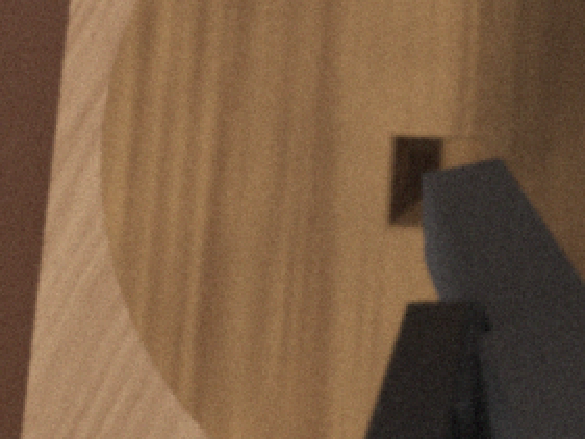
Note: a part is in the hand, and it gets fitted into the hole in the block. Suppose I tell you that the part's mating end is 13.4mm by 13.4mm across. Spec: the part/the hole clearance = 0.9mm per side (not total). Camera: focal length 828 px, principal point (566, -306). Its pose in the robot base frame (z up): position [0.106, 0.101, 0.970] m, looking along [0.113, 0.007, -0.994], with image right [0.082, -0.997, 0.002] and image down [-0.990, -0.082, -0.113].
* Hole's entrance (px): (433, 184)
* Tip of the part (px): (463, 207)
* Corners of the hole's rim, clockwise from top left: (394, 138), (478, 142), (473, 232), (388, 227)
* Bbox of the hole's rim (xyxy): [388, 138, 478, 232]
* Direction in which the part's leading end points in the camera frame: [-0.37, 0.08, 0.93]
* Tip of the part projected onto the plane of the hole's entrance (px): (470, 174)

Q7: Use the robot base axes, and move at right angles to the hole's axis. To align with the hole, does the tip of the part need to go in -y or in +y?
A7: +y

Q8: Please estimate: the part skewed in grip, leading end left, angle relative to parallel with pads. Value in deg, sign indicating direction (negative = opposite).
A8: 21

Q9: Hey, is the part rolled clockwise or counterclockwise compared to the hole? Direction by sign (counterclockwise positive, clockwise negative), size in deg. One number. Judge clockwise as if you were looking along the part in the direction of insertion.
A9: 5

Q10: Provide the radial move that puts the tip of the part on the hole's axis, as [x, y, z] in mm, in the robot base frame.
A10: [-2.3, 6.5, 0.0]

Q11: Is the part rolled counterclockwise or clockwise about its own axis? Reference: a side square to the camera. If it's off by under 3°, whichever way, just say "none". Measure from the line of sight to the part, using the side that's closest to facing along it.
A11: Clockwise

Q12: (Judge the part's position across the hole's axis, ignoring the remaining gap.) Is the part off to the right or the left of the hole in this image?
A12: The right

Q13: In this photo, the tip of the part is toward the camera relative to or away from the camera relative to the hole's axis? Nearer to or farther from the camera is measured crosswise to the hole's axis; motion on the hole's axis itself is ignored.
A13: Toward

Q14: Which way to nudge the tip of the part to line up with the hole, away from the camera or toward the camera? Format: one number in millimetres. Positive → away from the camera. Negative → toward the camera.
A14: 3.5

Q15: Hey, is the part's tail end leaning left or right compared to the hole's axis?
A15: Right

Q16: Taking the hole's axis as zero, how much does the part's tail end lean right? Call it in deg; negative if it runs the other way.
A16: 21

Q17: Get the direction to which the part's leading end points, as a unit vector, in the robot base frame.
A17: [-0.01, 0.36, -0.93]
